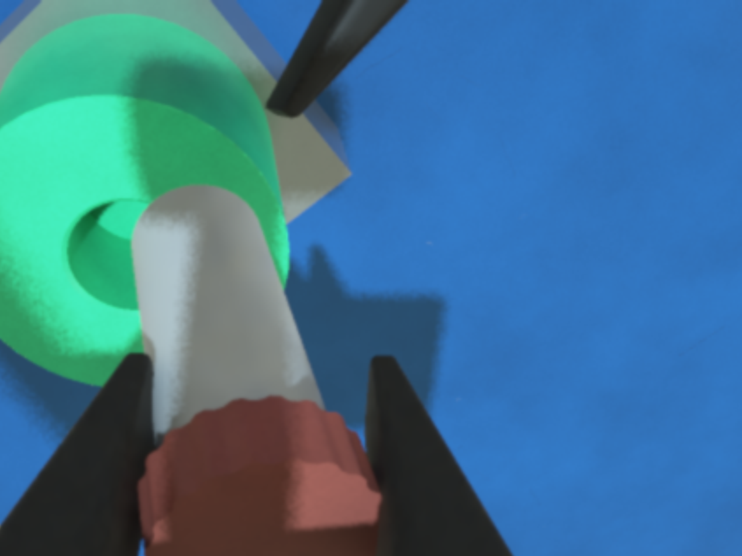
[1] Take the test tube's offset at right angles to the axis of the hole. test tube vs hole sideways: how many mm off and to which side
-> 12.4 mm, right
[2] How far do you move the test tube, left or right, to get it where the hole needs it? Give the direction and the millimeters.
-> 12.4 mm left
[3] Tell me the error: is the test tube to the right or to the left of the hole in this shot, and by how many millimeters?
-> To the right, 12.4 millimeters
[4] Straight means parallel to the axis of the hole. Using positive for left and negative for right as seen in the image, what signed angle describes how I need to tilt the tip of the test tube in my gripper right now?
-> -6°
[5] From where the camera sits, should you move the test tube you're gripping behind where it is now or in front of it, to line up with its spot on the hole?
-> Behind
